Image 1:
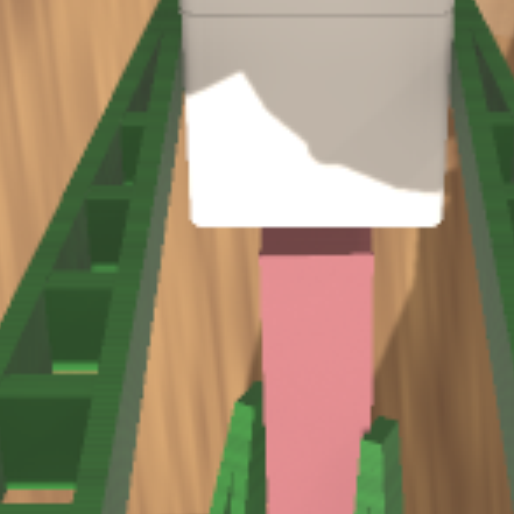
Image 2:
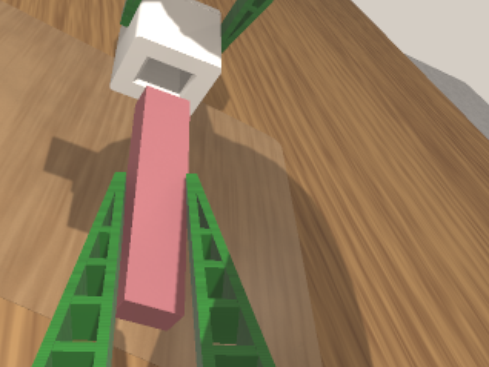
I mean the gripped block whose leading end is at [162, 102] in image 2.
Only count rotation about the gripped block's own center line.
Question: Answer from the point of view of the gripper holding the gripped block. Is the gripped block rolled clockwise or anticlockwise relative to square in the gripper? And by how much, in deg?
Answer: Clockwise, 23.0°

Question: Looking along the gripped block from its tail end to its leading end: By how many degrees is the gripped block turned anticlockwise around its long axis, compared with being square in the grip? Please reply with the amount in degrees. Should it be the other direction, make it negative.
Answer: -23.0

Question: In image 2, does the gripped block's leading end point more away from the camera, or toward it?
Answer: Away

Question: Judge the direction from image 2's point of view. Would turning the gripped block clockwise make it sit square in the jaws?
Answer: No

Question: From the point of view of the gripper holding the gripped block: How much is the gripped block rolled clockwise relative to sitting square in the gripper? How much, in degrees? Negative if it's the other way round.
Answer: 23.0
